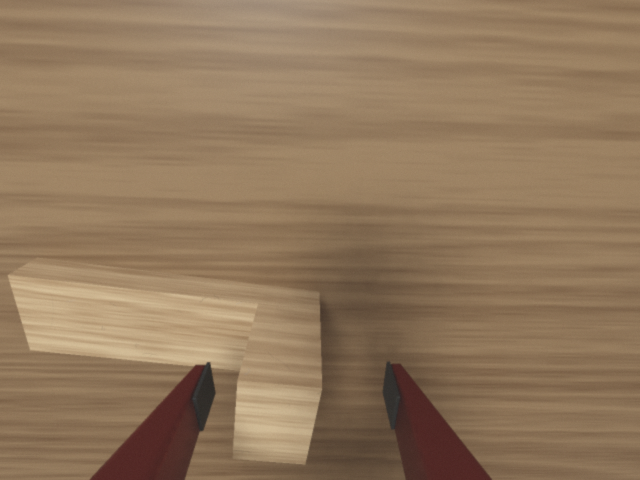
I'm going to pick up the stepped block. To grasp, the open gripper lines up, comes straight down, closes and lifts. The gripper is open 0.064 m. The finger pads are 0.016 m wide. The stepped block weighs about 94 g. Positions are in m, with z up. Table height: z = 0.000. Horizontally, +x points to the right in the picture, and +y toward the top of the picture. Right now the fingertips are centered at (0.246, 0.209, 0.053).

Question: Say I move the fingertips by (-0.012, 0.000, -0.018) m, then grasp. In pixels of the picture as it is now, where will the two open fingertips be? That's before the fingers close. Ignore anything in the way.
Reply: (197, 344) and (348, 344)

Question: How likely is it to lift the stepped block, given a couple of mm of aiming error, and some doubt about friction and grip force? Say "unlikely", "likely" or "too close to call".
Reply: likely
